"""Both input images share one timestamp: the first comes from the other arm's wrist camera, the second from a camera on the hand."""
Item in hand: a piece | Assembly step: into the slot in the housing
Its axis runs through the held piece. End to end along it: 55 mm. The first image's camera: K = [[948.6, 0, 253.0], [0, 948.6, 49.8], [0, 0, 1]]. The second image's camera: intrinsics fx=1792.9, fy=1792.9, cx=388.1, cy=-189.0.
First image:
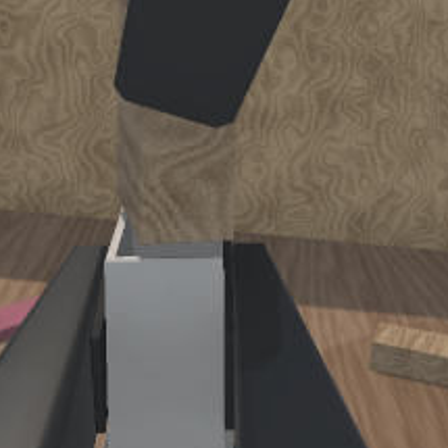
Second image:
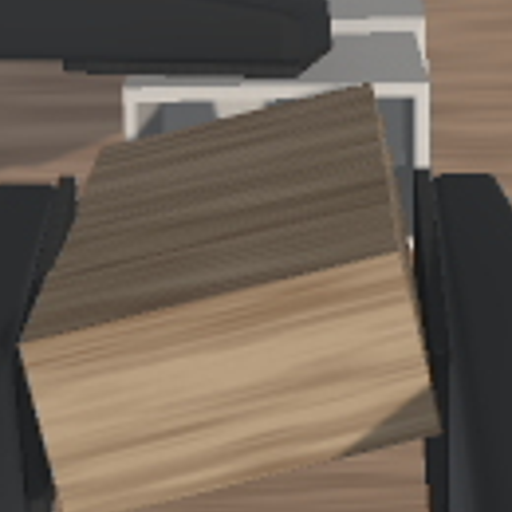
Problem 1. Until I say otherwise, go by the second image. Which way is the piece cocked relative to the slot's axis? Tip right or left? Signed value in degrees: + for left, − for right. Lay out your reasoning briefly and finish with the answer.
Tip at (252, 179)
50 mm back along its center line: (234, 365)
If it were straight, that would be at (225, 341)
The difference has a component of 8.3 px right
At about 12.92 px/mm, that's 8.3 / 12.92 = 0.6 mm
Its back end leans asin(0.6 / 50) = 1° that way, so its tip points left
So: 1

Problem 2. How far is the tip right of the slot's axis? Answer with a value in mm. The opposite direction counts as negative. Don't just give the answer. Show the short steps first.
Tip at (252, 179), slot at (276, 170)
Gap along the axis ≈ 2.6 mm
Pushed straight in, it lands at (253, 173)
Its miss has a component of 22.9 px left
Scale that way ≈ 9.37 px/mm
Offset = 22.9 / 9.37 = 2.4 mm
So: -2.4

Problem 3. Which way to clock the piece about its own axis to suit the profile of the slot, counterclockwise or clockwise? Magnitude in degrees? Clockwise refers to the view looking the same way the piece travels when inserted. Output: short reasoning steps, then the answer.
Across its tip, its midline runs from (117, 212) to (387, 147)
Matched to the slot, that would run from (113, 183) to (391, 176)
So it's rolled about 13° counterclockwise
So: clockwise, 13 degrees

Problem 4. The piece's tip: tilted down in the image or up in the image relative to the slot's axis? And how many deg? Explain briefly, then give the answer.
Tip at (252, 179)
50 mm back along its center line: (234, 365)
If it were straight, that would be at (225, 341)
The difference has a component of 23.4 px down in the image
At about 12.7 px/mm, that's 23.4 / 12.7 = 1.8 mm
Its back end leans asin(1.8 / 50) = 2° that way, so its tip points up in the image
So: up, 2 degrees

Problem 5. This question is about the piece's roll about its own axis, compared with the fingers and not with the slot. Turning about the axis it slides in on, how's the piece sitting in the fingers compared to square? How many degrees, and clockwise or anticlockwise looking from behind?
13 degrees anticlockwise

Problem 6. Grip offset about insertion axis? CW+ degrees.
-13°

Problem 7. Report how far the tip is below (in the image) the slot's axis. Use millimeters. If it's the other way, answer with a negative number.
0.4
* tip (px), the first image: (170, 214)
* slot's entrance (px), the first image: (169, 225)
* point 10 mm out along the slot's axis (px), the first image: (168, 168)
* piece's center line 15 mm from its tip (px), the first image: (172, 126)
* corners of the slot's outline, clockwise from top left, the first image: (131, 200), (214, 199), (213, 255), (115, 256)
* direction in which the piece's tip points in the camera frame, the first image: [-0.03, 0.99, 0.12]
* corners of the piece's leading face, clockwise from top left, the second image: (100, 147), (371, 81), (403, 212), (134, 278)
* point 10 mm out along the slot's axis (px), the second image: (273, 194)
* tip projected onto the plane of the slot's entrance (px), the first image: (170, 230)
